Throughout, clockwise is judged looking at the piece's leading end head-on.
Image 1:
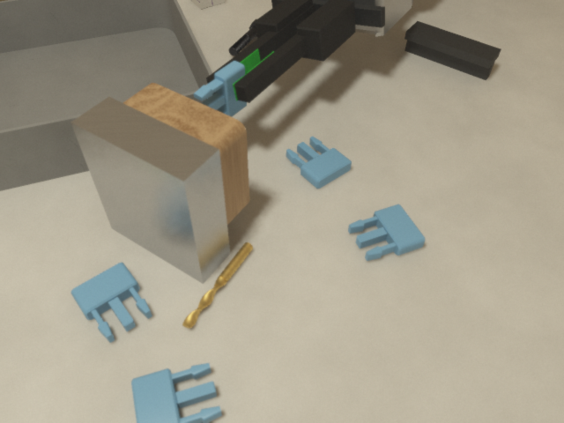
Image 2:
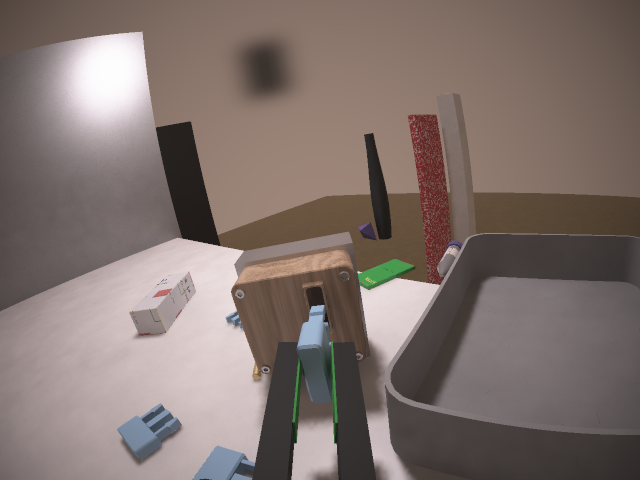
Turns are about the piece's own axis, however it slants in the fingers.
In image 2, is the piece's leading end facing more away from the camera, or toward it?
away
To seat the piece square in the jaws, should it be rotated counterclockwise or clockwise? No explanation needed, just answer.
counterclockwise
